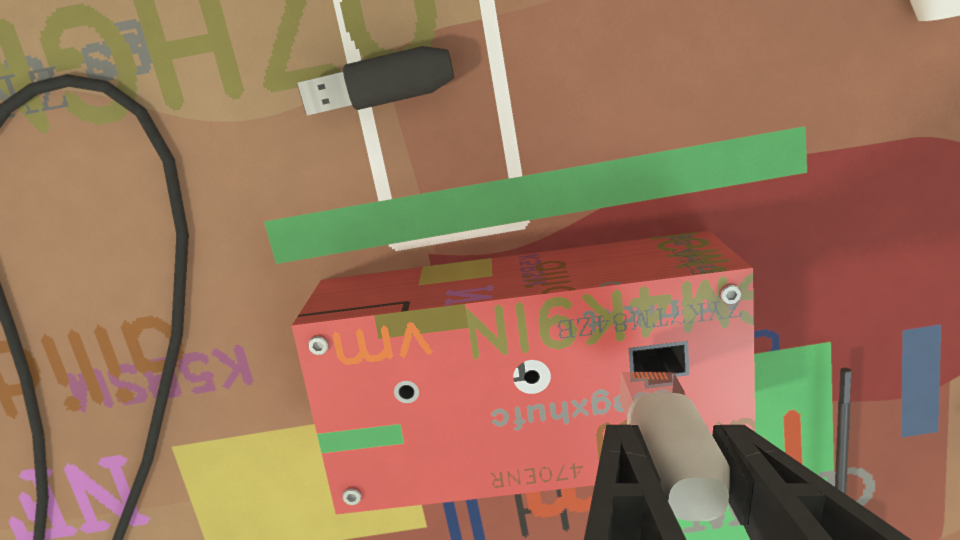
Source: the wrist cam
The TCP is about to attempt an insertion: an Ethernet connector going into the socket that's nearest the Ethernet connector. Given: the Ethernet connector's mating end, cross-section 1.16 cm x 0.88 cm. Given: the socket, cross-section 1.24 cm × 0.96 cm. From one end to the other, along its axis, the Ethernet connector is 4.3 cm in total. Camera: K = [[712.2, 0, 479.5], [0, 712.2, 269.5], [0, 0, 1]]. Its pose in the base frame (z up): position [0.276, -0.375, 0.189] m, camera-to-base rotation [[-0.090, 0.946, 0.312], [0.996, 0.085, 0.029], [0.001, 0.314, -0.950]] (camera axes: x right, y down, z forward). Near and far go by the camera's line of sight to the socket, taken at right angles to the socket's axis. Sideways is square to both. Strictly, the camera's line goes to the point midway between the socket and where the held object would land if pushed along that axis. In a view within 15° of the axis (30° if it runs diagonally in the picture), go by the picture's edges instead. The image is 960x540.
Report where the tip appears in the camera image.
(646, 385)
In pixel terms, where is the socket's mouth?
(659, 361)
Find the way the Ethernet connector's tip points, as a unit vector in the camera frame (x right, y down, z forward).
[0.03, -0.28, 0.96]
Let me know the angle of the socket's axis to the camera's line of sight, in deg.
29.0
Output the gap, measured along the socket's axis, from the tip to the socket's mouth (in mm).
13
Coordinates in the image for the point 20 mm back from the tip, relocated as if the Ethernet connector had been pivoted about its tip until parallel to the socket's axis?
(669, 432)
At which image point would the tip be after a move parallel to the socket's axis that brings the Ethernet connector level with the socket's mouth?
(634, 360)
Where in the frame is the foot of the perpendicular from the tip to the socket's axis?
(672, 386)
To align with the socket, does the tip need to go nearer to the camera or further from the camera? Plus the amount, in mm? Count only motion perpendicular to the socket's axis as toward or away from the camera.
3 mm further
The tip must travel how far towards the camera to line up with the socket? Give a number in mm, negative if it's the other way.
-3
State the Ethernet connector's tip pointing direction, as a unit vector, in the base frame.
[0.03, 0.03, -1.00]
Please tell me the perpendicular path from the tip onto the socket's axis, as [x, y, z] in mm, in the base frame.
[-0.2, 5.9, 0.0]
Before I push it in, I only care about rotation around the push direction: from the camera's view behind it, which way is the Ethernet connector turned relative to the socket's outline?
Clockwise
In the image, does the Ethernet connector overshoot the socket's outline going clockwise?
Yes.
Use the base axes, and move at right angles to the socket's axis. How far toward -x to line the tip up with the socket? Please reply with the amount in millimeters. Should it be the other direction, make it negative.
0
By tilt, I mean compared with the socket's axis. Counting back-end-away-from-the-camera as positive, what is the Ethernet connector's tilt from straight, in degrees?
-2.5 degrees
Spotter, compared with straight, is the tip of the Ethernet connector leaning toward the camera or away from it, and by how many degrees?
Away from the camera, 2.5°
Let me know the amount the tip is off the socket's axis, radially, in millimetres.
6
